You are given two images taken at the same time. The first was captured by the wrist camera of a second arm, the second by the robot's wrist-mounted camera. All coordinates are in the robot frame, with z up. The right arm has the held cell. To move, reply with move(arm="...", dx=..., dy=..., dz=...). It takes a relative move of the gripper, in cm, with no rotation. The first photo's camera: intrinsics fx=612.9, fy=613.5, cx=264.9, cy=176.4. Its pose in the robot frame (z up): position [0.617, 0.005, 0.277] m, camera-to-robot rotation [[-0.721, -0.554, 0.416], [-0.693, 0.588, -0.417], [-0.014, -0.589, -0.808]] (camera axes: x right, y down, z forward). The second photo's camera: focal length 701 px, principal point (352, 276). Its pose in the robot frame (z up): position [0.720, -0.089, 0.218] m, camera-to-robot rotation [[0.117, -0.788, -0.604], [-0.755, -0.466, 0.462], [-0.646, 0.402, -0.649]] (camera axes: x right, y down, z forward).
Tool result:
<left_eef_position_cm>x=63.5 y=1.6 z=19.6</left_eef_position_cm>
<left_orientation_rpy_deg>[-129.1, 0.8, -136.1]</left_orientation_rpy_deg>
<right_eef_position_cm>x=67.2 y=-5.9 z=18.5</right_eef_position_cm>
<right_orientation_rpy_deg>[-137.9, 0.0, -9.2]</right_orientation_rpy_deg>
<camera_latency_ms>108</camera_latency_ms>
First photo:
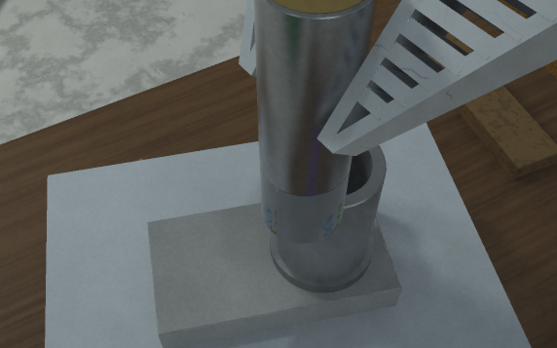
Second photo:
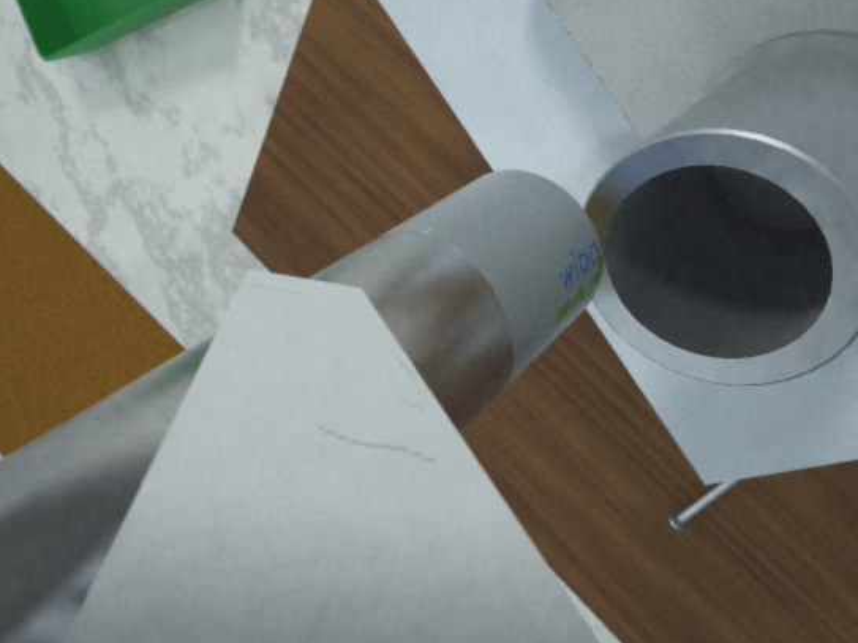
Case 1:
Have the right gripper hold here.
move(arm="right", dx=0.0, dy=0.0, dz=0.0)
